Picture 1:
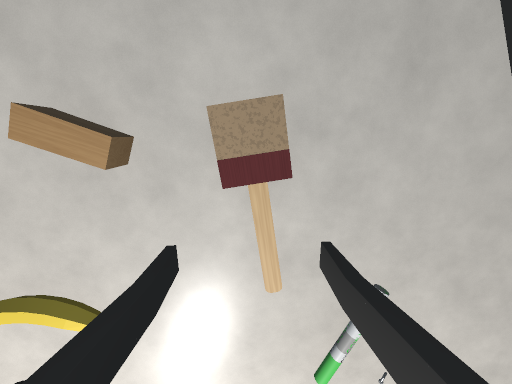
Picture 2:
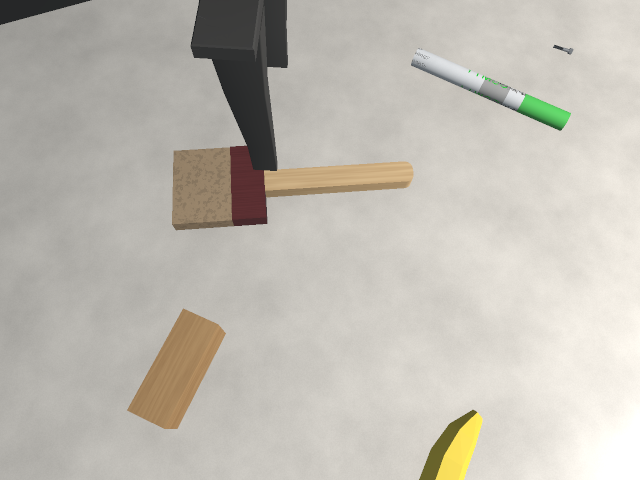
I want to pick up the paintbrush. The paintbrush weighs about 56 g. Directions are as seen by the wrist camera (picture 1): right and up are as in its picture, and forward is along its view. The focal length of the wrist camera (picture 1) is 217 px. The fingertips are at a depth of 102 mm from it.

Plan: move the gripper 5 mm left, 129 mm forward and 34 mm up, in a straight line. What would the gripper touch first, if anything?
The table

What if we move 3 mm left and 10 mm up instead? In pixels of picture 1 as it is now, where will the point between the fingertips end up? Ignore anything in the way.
(242, 235)
